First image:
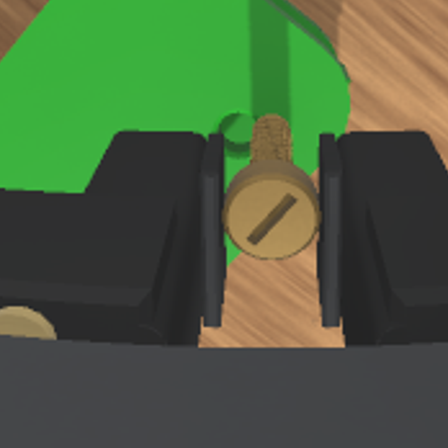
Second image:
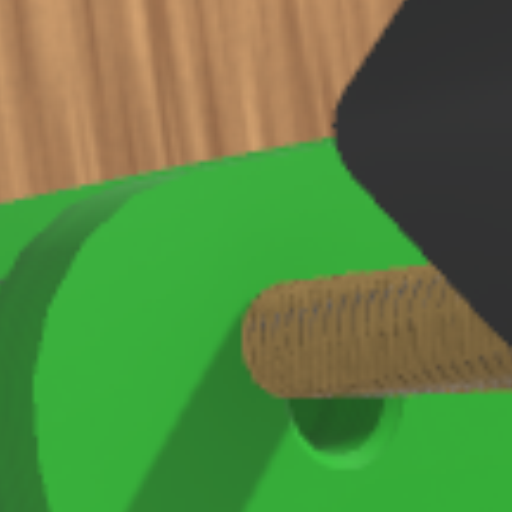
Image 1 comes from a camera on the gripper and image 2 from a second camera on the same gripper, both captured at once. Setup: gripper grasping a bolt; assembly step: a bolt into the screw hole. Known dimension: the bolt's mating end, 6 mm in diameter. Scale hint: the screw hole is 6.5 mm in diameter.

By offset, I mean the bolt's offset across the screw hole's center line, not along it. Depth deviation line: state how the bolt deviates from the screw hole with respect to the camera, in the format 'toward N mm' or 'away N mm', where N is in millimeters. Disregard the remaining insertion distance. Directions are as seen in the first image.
toward 0.8 mm
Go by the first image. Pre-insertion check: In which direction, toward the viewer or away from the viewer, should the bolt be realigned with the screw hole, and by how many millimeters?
Away from the viewer, 0.8 mm
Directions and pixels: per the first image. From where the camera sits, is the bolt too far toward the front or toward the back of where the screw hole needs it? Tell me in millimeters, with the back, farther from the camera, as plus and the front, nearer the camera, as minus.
-0.8 mm
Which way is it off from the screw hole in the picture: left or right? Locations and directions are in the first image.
Right
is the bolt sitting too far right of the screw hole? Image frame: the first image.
yes
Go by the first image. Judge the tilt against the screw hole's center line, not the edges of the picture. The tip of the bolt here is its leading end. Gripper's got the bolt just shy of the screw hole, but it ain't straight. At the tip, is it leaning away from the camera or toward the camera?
Toward
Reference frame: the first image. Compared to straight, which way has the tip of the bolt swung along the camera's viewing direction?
Toward the camera
